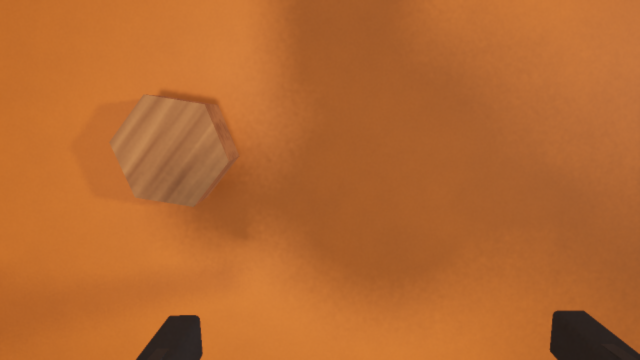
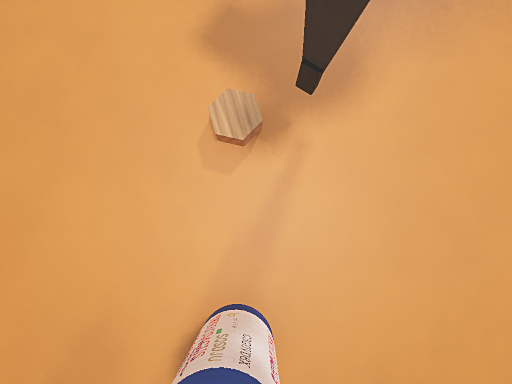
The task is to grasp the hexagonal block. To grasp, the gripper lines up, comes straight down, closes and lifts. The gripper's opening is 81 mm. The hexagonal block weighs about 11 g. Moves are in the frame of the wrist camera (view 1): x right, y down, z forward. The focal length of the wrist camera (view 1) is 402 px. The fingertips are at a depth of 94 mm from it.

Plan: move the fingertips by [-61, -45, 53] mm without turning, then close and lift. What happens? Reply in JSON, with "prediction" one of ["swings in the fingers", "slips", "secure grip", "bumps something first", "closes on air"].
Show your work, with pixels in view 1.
Open fingertips: [78, 157] and [298, 152]
Their height above the table: 7 mm
Way in: clear.
The fingers overlap it by 10 mm from their tips.
Width at the pads: 39 mm
Once gripped, the pads press on it about 10° from head-on.
Weight: about 11 g
Center of mass: [178, 149], 3 mm horizontally from the middle of where it's gripped
The pads can hold that.
Answer: {"prediction": "secure grip"}
